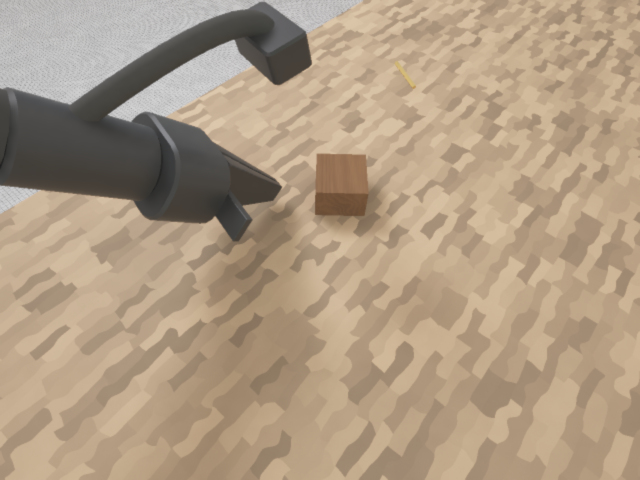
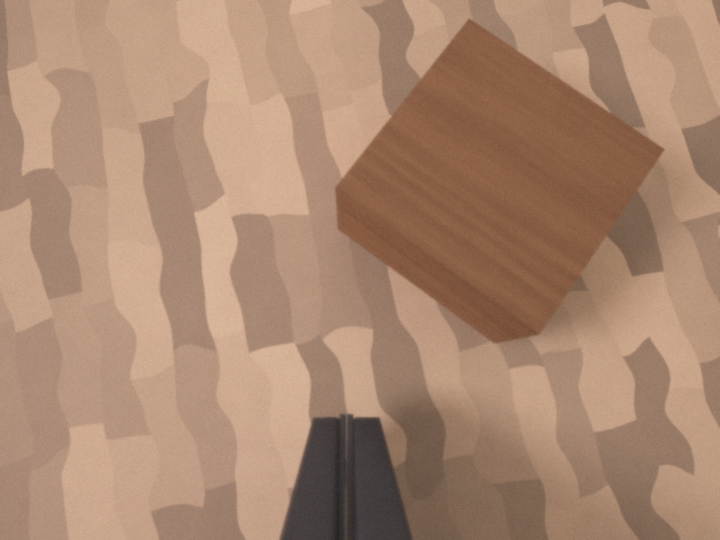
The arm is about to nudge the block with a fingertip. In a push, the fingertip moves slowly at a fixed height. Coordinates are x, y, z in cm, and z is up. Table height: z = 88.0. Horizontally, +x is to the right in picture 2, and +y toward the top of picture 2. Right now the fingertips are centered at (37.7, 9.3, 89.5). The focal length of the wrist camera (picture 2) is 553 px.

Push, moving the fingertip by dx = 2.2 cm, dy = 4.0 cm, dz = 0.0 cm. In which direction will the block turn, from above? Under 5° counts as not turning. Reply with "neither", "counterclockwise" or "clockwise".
neither

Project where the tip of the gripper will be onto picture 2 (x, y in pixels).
(446, 253)

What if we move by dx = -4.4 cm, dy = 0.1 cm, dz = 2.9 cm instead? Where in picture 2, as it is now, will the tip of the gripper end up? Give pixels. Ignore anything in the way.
(63, 454)

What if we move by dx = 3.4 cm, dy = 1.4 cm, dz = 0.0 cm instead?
(504, 371)

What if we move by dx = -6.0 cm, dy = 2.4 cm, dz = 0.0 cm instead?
(65, 321)
